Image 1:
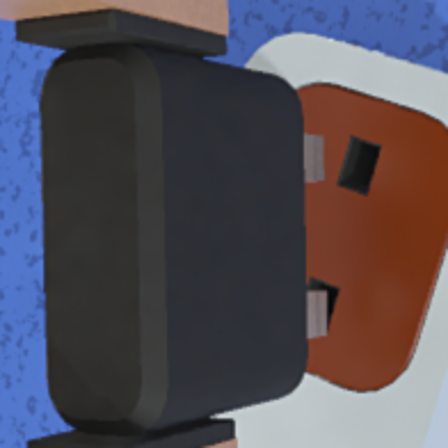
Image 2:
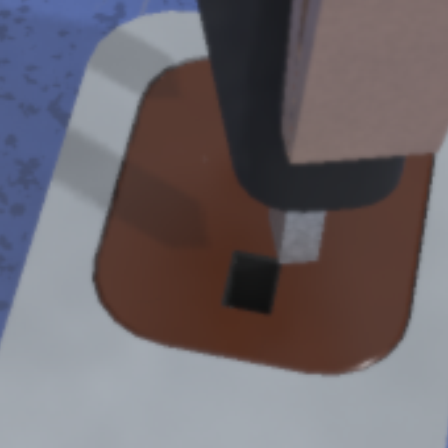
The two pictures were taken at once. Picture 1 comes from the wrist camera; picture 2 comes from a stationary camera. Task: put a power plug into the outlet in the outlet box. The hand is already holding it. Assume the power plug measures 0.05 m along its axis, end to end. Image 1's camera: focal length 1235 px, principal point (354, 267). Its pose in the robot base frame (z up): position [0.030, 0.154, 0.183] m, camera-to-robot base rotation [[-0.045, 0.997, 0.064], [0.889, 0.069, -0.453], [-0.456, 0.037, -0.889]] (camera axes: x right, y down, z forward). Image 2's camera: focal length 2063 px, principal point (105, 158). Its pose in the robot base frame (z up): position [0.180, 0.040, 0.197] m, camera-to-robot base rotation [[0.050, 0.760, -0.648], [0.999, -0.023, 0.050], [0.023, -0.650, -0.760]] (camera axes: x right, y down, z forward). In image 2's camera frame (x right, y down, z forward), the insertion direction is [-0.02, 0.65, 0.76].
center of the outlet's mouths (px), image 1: (338, 236)
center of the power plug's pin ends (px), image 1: (314, 236)
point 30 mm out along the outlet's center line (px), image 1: (227, 240)
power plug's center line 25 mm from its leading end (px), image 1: (218, 238)
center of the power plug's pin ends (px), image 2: (273, 161)
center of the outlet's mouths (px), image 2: (269, 204)
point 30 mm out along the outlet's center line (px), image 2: (294, 13)
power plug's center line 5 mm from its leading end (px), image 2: (277, 131)
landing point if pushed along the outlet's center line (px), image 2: (268, 203)
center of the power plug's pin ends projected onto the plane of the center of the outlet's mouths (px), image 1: (337, 235)
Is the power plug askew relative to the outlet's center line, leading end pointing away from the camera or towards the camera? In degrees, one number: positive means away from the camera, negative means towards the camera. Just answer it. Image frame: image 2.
0
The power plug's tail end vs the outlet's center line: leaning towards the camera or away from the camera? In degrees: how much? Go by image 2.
0 degrees
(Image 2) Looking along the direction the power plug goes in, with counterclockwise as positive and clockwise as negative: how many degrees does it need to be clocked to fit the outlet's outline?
-20°
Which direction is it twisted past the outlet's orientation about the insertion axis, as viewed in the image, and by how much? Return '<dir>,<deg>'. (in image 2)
counterclockwise,20
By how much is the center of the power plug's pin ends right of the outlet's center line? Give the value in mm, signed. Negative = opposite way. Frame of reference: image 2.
0
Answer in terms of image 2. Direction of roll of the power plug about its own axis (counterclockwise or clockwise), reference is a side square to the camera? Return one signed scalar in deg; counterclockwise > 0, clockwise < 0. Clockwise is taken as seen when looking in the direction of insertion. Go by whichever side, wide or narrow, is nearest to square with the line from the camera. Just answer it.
16
